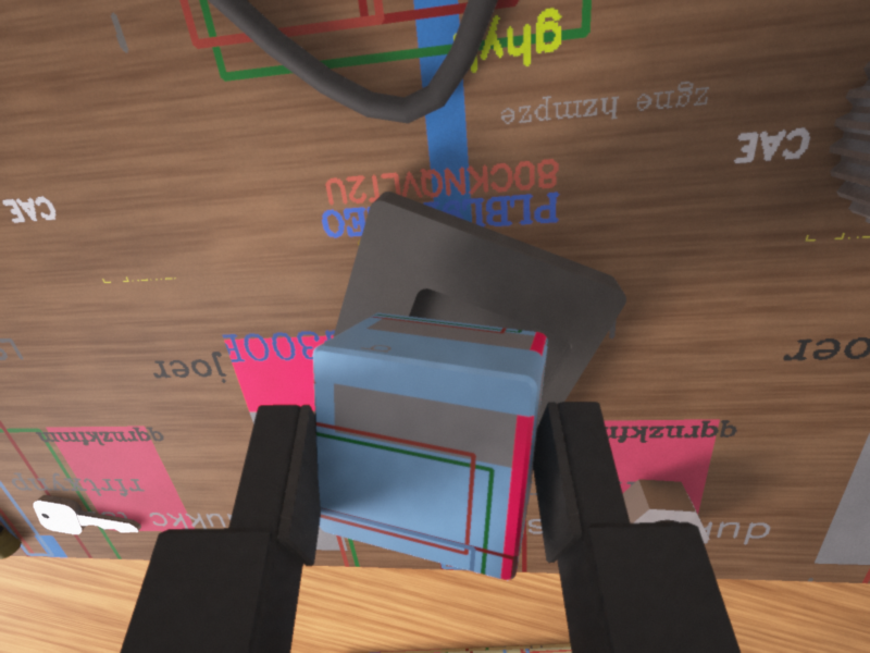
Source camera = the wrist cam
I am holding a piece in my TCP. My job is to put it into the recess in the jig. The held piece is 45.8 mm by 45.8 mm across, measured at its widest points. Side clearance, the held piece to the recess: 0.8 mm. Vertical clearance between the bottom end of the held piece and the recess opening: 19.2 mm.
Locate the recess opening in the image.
(468, 378)
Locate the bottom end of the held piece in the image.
(451, 404)
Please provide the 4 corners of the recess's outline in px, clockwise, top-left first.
(420, 285), (575, 342), (508, 456), (374, 409)
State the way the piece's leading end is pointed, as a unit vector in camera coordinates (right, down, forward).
[0.29, -0.26, 0.92]
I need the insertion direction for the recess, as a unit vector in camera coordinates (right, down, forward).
[0.10, -0.47, 0.88]
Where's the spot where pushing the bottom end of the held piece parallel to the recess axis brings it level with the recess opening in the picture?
(456, 365)
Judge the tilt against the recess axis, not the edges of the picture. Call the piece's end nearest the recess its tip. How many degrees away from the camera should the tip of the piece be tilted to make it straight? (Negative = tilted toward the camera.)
-12°
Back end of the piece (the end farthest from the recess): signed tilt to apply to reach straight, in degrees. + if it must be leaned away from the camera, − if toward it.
12°
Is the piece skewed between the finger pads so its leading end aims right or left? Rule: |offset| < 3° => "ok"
right
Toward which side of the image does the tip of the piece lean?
Right
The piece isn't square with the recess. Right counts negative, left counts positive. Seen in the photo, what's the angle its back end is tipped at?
12°
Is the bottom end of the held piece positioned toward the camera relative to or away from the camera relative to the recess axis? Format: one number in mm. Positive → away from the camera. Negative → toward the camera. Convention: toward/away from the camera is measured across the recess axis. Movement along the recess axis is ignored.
-4
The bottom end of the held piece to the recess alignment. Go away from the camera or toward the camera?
away
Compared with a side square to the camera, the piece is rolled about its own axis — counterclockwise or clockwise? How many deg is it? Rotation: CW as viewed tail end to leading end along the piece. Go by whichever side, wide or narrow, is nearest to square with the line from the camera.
26° counterclockwise
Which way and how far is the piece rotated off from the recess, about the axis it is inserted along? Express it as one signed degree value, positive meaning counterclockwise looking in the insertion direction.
+19°
